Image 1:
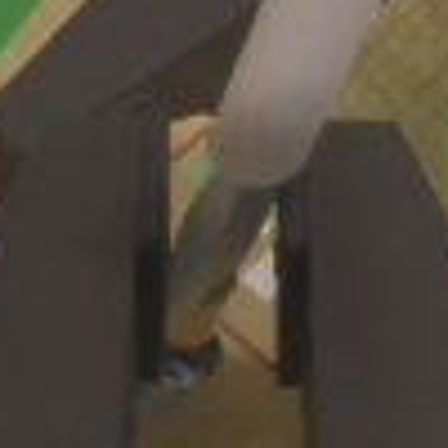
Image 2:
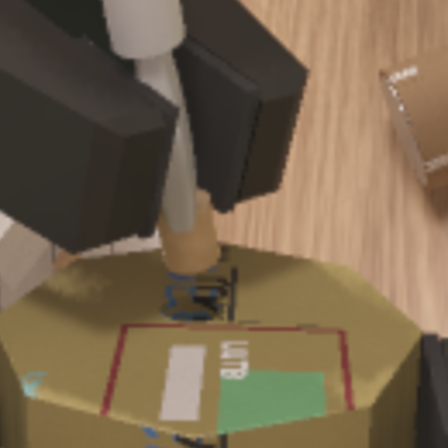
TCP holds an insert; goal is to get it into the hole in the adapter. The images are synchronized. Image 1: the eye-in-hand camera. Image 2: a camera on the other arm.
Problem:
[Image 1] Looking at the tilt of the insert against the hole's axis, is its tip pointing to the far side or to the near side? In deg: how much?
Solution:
far side, 0.7 degrees
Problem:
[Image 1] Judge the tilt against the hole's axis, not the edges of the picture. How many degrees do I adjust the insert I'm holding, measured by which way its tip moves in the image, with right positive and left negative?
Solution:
13.2°
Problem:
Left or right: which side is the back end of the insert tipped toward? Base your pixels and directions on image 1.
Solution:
Right
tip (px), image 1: (182,316)
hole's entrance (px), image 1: (184,350)
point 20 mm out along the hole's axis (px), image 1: (183,234)
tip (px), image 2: (192,259)
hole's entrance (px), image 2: (192,308)
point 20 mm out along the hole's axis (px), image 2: (193,149)
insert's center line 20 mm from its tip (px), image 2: (162,107)
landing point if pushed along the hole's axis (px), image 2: (192,308)
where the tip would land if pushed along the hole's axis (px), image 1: (183,351)
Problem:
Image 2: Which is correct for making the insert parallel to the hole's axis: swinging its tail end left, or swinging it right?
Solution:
right
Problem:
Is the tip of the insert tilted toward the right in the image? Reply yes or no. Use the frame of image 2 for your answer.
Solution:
yes
